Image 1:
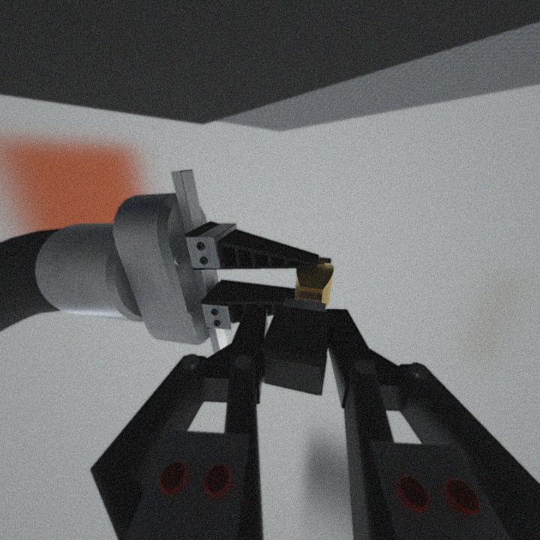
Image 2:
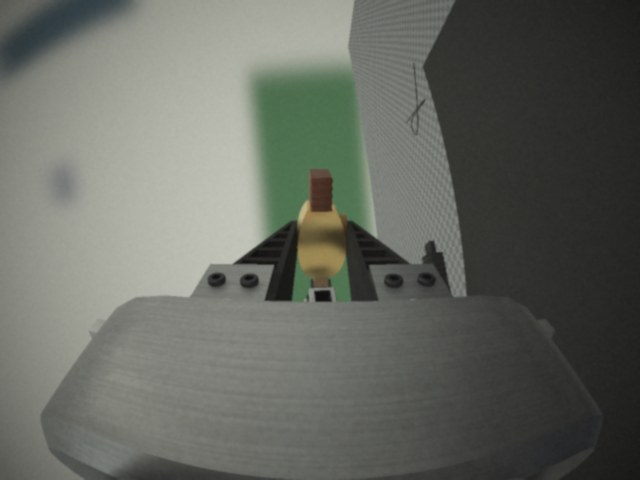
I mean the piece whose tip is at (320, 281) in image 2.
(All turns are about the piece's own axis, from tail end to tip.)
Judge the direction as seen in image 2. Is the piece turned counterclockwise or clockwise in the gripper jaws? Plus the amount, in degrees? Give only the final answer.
counterclockwise, 5°
